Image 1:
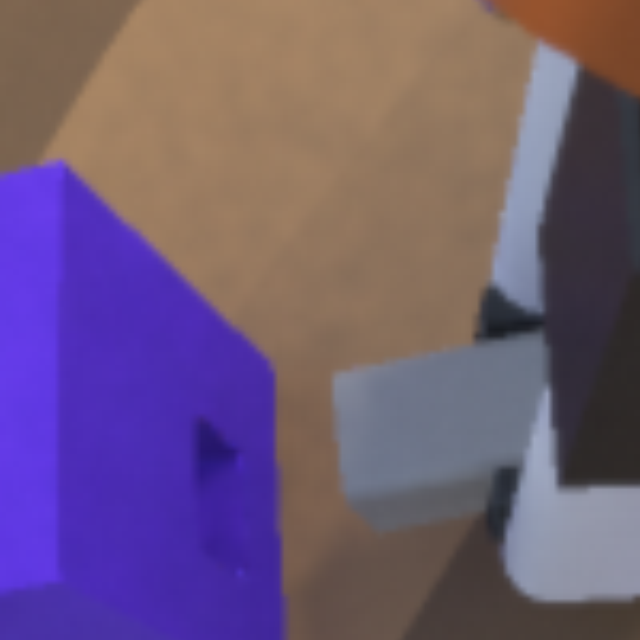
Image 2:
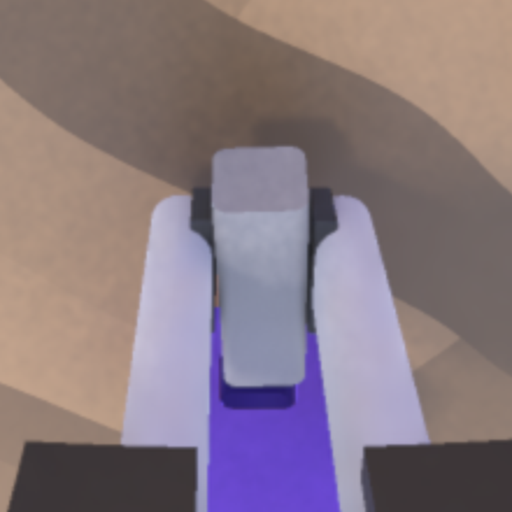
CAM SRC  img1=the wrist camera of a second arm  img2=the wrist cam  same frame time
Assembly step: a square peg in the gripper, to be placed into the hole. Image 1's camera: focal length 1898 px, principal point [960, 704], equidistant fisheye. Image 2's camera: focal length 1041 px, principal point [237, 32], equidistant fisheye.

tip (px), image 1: [357, 454]
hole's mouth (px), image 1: [222, 498]
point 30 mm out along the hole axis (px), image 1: [444, 460]
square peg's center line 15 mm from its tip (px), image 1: [476, 429]
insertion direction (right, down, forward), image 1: [-0.99, 0.14, -0.01]
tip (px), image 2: [264, 353]
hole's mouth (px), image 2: [258, 377]
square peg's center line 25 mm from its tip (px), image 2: [262, 276]
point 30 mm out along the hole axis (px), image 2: [262, 297]
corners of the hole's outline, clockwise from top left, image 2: [221, 347], [293, 348], [296, 407], [220, 407]
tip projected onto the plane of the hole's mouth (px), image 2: [260, 408]
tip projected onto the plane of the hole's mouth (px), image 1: [196, 483]

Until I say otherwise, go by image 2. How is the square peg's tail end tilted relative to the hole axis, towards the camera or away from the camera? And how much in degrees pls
1 degree away

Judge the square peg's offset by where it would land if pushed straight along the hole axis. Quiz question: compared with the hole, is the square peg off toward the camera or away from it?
Toward it

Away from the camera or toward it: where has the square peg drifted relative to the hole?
Toward it

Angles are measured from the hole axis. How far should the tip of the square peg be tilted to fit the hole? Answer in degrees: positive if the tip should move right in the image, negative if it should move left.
-3°

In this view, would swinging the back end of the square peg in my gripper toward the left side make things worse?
Yes

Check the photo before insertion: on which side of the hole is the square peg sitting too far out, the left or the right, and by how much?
The right, 1.0 mm

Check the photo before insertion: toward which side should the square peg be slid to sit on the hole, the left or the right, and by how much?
The left, 1.0 mm
